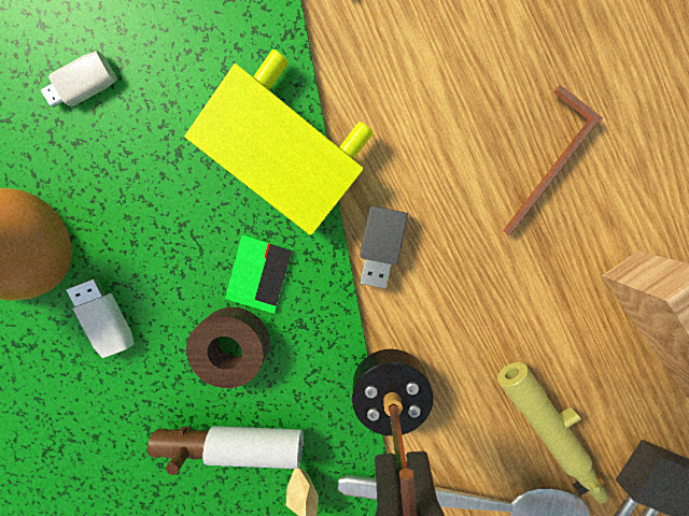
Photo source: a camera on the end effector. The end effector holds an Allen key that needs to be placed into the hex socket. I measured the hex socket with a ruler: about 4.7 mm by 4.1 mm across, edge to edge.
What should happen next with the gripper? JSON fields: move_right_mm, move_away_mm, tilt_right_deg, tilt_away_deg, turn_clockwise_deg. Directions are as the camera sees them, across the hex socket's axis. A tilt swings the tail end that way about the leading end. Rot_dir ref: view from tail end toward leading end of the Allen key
{"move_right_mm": 0.0, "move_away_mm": 0.0, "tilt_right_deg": 0, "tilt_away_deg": 0, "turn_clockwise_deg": 0}
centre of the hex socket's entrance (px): (393, 408)
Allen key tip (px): (393, 408)
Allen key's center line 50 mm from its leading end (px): (407, 507)
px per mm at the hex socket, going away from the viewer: 2.1
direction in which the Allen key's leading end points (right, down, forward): [0.01, -0.17, 0.98]
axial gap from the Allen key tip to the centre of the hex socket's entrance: 0.2 mm
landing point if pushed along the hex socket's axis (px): (393, 408)
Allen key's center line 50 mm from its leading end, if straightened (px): (407, 507)
